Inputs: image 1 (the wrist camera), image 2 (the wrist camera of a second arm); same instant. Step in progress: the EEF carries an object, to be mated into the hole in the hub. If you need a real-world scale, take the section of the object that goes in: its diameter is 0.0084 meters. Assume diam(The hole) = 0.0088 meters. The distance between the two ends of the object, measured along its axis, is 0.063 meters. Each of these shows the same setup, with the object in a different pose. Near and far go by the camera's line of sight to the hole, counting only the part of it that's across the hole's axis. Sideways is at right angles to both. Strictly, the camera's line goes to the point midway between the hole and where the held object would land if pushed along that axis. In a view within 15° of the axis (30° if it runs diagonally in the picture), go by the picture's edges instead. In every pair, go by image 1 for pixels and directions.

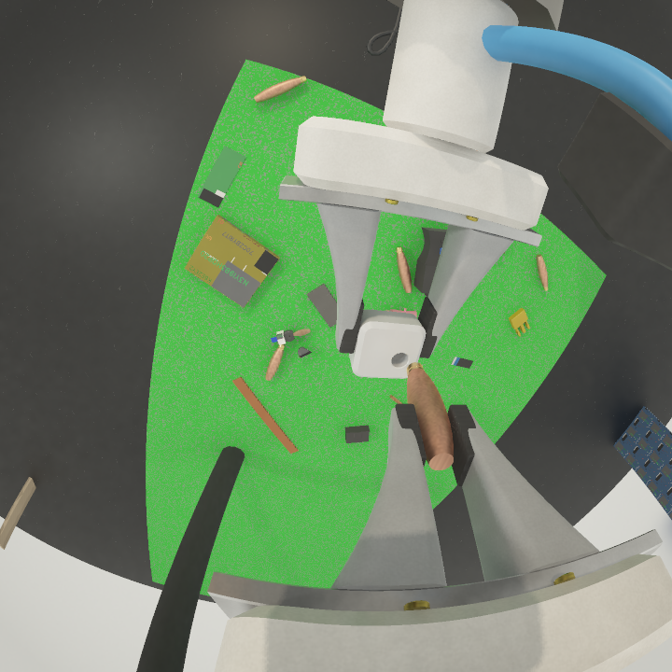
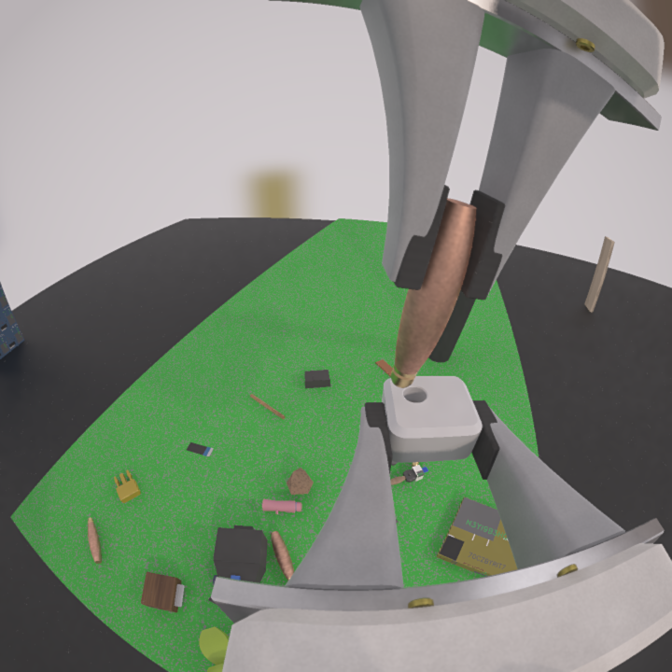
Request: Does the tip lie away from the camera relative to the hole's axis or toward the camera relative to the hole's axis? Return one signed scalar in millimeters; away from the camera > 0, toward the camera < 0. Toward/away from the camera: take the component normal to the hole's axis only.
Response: 3.8
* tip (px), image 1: (414, 368)
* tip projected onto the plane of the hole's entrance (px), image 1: (411, 361)

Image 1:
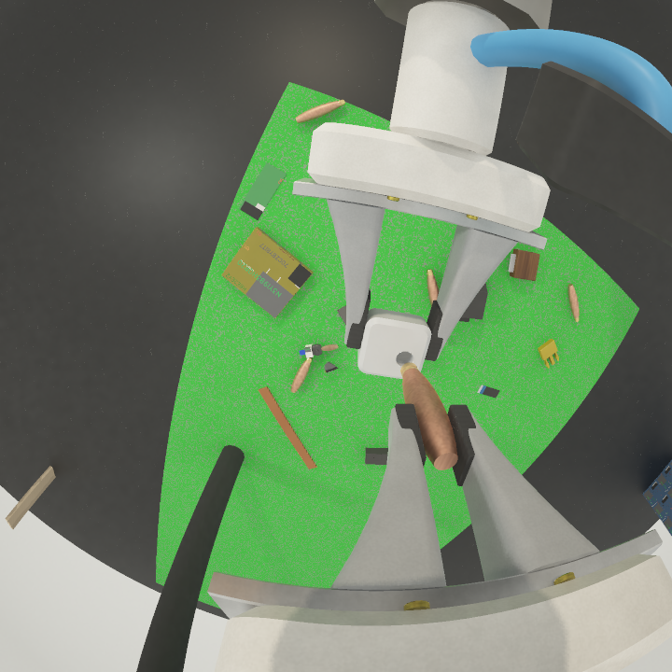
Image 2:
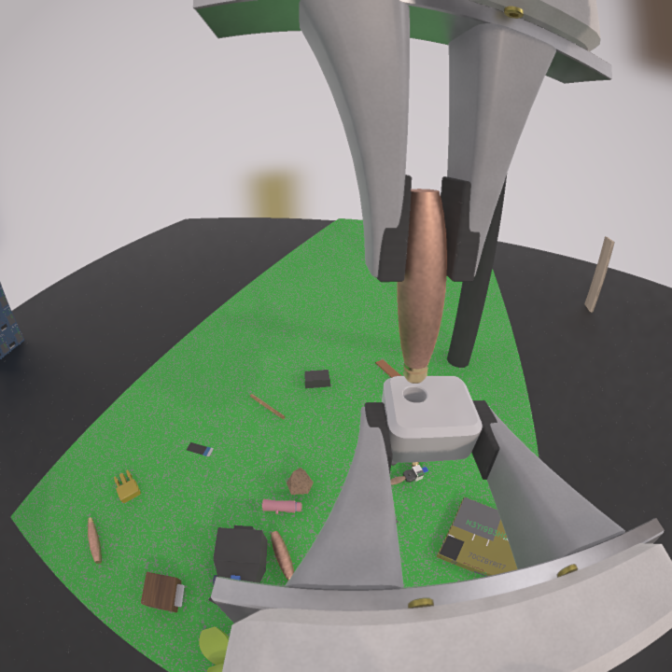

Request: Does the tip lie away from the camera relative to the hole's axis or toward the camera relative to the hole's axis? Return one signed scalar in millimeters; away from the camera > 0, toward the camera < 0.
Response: 1.3
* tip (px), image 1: (408, 368)
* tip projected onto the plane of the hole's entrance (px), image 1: (406, 361)
